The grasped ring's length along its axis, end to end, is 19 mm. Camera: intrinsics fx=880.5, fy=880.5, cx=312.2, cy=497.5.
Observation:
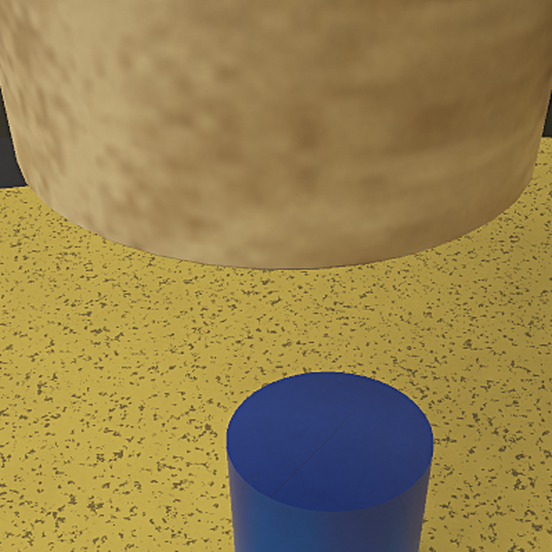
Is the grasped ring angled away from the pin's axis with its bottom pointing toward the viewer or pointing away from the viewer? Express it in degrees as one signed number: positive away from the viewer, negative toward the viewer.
0.0
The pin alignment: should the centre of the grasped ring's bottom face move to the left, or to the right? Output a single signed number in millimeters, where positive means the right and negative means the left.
4.1
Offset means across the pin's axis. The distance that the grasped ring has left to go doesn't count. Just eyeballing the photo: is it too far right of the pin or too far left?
It's too far left.
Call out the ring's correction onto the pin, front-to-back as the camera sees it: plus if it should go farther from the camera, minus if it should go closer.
-5.9 mm
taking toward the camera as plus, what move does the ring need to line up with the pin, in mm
+5.9 mm
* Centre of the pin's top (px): [329, 435]
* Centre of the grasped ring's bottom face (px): [279, 135]
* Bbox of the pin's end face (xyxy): [226, 371, 433, 511]
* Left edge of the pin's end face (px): [226, 435]
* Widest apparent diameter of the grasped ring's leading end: 516 px
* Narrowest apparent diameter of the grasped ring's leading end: 229 px
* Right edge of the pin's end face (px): [433, 436]
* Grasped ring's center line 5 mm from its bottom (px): [278, 62]
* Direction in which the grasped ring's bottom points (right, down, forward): [-0.02, 0.69, 0.72]
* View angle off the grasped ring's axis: 66.3°
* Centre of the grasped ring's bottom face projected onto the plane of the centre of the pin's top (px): [283, 391]
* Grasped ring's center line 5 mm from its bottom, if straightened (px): [277, 62]
